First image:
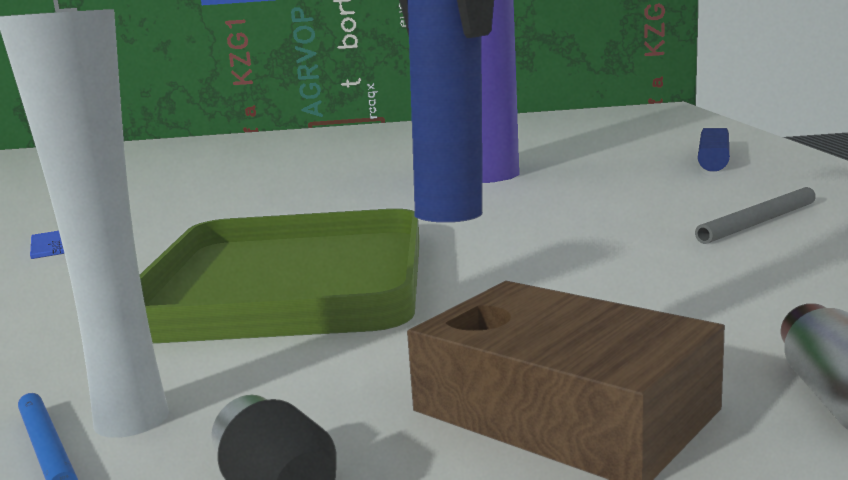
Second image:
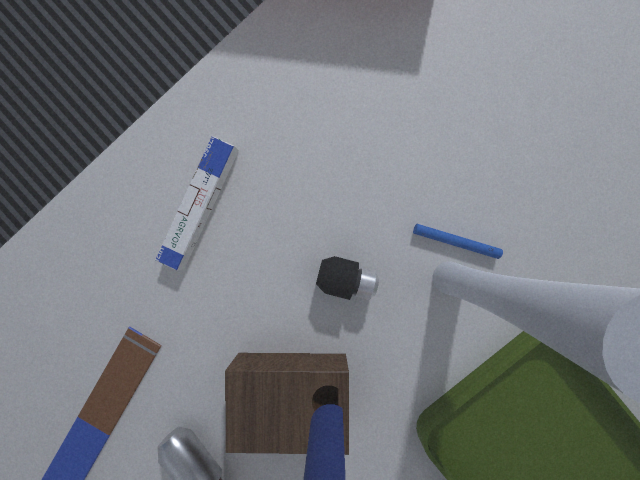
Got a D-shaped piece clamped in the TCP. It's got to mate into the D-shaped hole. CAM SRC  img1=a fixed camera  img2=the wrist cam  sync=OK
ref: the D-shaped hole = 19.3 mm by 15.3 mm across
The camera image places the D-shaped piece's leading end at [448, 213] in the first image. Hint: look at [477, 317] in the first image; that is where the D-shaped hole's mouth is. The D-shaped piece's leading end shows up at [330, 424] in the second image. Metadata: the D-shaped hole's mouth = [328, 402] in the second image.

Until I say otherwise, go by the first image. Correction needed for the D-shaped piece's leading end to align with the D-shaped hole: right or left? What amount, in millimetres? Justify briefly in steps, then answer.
Tip at [448, 213], D-shaped hole at [477, 317]
Gap along the axis ≈ 33.2 mm
Pushed straight in, it lands at [455, 328]
Its miss has a component of 22.9 px left
Scale that way ≈ 3.54 px/mm
Offset = 22.9 / 3.54 = 6.5 mm
So: 6.5 mm right
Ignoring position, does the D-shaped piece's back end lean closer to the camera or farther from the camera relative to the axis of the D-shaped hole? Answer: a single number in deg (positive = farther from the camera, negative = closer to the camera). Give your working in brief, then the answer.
If it were straight, the D-shaped piece would be seen about 75° from end-on
It's seen about 75° from end-on
Its back end leans 75 - 75 = 0°
So: 0
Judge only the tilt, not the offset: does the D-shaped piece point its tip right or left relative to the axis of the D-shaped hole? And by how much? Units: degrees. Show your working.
Tip at [448, 213]
50 mm back along its center line: [444, 20]
If it were straight, that would be at [436, 20]
The difference has a component of 7.8 px right
At about 3.99 px/mm, that's 7.8 / 3.99 = 2.0 mm
Its back end leans asin(2.0 / 50) = 2° that way, so its tip points left
So: 2 degrees left
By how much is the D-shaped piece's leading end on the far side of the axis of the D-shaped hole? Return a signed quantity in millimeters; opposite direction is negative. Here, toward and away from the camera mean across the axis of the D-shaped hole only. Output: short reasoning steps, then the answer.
The first image: tip at [448, 213], D-shaped hole at [477, 317]
The second image: tip at [330, 424], D-shaped hole at [328, 402]
Let g be the gap along the axis, d the offset away from the first image's camera, and s the offset to the right in the first image
s ≈ -6.5 mm
In the first image it looks 28.2 mm out along the axis: 0.93 g + 0.37 d + 0.01 s = 28.2
In the second image it looks 0.9 mm across the axis (right is positive): 0.61 d - 0.79 s = 0.9
Solving: g = 33.2 mm, d = -6.9 mm
So: -6.9
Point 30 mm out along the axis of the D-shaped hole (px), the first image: [472, 216]
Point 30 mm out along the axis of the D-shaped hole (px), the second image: [329, 439]
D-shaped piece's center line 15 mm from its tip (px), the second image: [330, 449]
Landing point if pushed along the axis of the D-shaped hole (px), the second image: [329, 385]
